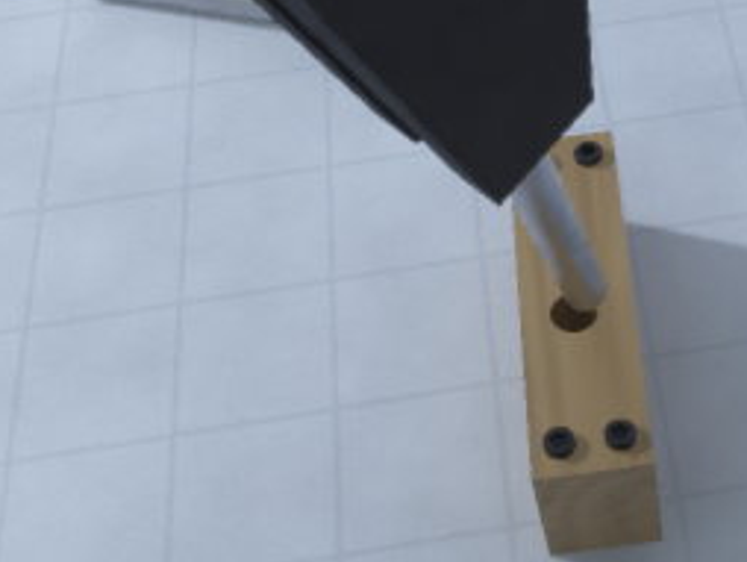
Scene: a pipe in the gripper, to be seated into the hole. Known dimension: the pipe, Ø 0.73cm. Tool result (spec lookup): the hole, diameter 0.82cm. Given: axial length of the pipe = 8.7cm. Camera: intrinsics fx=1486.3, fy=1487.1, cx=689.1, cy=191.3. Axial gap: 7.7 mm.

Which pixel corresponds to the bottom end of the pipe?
(585, 289)

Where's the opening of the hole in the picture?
(574, 312)

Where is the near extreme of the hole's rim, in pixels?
(577, 332)

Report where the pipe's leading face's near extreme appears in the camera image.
(589, 310)

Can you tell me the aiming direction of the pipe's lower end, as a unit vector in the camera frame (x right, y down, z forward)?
[0.10, 0.40, 0.91]

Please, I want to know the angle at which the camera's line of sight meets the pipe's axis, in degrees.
22°

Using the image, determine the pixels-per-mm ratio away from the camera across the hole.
4.9

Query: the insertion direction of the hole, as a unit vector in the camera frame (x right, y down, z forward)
[0.03, 0.62, 0.78]

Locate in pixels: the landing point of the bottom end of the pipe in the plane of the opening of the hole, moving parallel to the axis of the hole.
(589, 316)

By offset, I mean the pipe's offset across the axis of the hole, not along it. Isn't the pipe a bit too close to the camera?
Yes

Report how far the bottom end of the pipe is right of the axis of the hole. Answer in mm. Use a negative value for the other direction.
+2.4

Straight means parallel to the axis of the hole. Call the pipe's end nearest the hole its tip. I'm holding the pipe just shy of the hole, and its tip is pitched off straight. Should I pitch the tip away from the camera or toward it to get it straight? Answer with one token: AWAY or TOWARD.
TOWARD

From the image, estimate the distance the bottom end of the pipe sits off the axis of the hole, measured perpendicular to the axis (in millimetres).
2.7 mm
